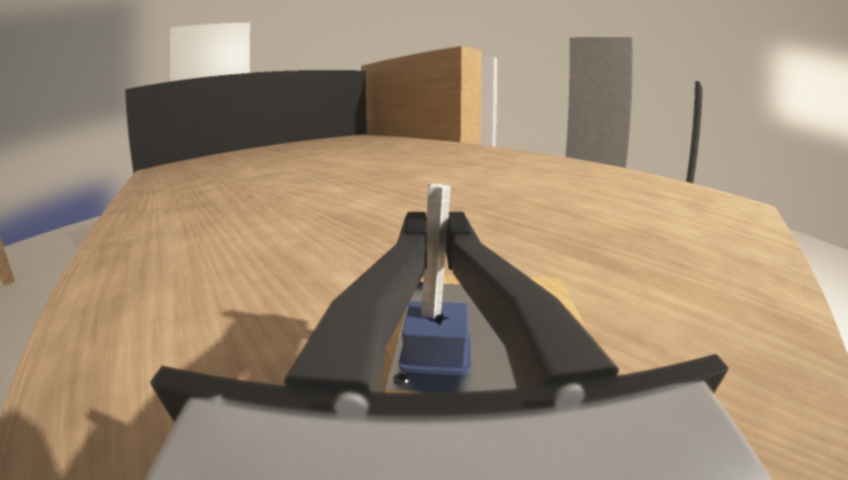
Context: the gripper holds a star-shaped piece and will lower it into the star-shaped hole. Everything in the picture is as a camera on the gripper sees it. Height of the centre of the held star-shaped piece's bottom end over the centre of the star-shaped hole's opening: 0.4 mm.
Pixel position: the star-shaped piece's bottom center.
(430, 313)

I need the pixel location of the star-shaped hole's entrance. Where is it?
(436, 317)

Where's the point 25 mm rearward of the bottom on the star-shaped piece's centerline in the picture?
(433, 258)

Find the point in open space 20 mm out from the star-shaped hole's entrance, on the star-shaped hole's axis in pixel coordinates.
(437, 274)

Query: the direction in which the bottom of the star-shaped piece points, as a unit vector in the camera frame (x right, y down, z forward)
[-0.05, 0.94, 0.34]

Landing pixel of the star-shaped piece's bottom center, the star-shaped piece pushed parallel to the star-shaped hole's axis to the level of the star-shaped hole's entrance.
(430, 314)

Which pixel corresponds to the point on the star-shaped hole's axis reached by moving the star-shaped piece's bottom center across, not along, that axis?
(436, 316)

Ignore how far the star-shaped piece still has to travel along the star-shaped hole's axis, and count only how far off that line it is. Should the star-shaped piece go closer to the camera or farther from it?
Closer

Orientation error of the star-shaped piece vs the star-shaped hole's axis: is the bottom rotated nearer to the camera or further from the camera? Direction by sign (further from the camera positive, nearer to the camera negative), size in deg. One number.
-1

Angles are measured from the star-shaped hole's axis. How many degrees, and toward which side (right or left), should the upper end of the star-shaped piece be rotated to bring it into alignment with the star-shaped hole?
3° to the left

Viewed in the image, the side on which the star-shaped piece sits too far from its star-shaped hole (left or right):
Left

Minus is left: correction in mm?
2.8 mm

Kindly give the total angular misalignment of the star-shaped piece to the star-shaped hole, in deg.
3 degrees
